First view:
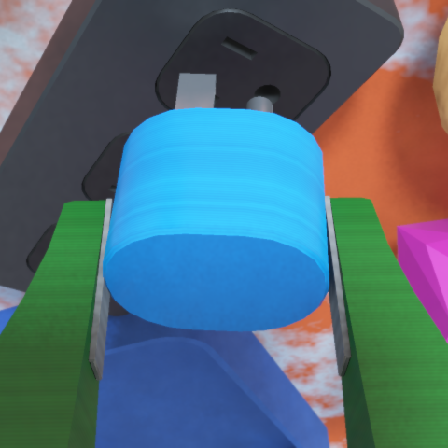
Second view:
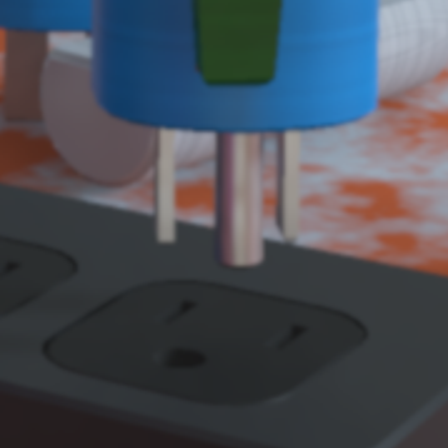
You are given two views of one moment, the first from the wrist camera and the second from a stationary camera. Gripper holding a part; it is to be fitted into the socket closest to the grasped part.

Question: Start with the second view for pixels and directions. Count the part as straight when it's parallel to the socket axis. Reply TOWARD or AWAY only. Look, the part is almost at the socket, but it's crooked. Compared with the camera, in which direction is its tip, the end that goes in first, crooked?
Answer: TOWARD

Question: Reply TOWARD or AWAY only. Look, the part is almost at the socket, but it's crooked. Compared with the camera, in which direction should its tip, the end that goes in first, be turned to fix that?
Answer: AWAY

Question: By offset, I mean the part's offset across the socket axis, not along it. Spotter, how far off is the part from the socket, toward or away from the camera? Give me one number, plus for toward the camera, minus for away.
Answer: -4 mm

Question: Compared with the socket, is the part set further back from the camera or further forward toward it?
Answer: Further back

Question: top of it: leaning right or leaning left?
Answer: left

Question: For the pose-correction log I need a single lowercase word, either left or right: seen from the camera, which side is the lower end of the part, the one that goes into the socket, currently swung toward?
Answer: right

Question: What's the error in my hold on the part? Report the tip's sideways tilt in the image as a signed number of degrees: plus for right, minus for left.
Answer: 2°

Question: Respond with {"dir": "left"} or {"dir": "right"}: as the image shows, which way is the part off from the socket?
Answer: {"dir": "right"}

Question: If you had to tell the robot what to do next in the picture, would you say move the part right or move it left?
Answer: I'd say move it left.

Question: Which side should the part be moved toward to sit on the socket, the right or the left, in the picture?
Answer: left
